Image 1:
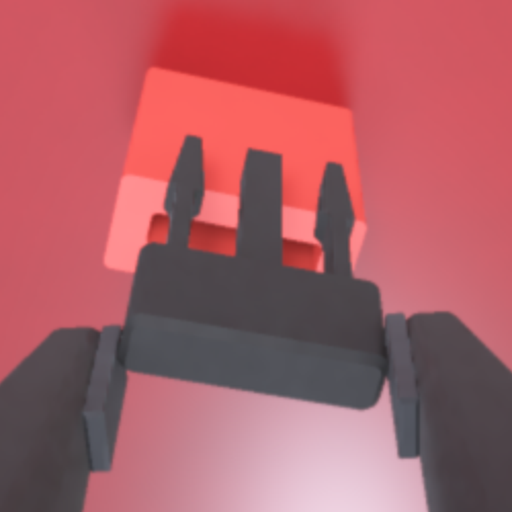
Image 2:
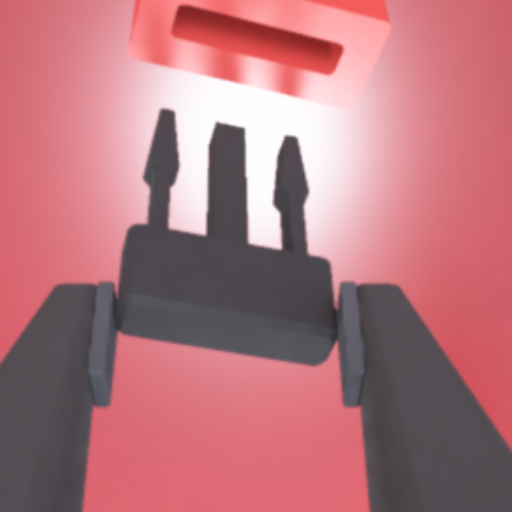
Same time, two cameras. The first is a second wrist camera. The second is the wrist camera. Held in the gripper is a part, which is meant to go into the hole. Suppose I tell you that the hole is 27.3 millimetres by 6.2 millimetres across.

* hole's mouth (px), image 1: [234, 244]
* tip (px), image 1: [261, 164]
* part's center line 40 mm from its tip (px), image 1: [254, 341]
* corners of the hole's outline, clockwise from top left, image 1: [152, 211], [324, 245], [314, 277], [144, 244]
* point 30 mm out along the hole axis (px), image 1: [226, 375]
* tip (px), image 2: [226, 134]
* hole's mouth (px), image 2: [258, 40]
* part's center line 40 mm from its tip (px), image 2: [227, 310]
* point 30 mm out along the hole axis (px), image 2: [261, 161]
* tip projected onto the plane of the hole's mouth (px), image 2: [226, 123]
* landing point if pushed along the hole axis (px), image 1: [261, 154]
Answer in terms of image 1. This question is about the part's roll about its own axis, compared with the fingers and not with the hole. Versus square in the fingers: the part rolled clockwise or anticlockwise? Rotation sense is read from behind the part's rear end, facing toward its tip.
clockwise
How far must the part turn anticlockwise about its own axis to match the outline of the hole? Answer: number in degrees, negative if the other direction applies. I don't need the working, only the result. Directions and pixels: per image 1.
-1
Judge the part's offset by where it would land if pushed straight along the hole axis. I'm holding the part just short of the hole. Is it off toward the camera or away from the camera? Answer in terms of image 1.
It's off toward the camera.
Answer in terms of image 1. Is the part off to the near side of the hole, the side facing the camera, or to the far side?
near
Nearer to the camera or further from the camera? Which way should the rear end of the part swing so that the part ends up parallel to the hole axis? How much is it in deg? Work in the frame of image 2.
0 degrees
